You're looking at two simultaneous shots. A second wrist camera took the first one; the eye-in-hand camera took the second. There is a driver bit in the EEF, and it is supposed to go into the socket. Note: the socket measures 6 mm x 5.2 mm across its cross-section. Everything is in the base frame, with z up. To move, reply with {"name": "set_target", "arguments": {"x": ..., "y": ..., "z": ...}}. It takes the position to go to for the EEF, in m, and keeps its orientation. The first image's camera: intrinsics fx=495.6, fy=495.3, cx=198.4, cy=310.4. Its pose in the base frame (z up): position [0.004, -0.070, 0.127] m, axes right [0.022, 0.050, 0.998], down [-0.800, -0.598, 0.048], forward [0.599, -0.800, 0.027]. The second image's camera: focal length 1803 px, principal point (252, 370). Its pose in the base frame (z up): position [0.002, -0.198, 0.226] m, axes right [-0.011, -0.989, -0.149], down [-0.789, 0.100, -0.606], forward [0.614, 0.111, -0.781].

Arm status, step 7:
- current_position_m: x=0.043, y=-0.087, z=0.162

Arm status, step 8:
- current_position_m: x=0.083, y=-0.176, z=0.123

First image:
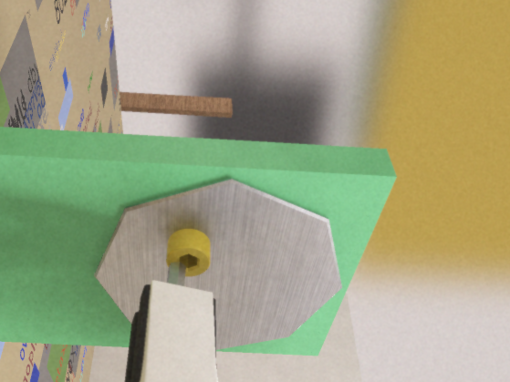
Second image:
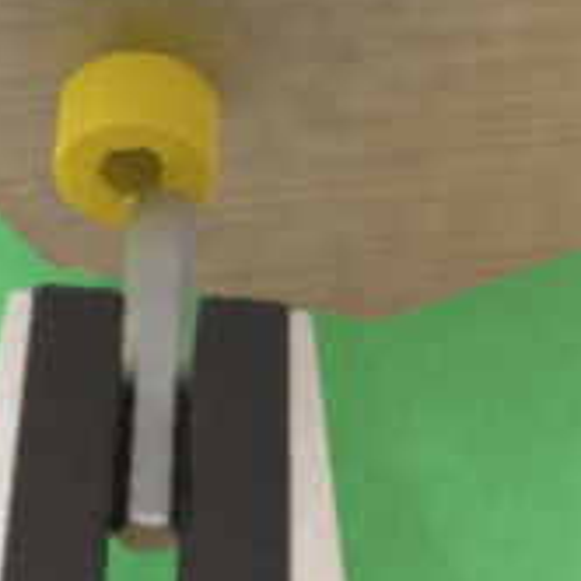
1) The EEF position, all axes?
x=0.083, y=-0.176, z=0.123
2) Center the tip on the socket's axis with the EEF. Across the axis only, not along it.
{"name": "set_target", "arguments": {"x": 0.083, "y": -0.174, "z": 0.126}}
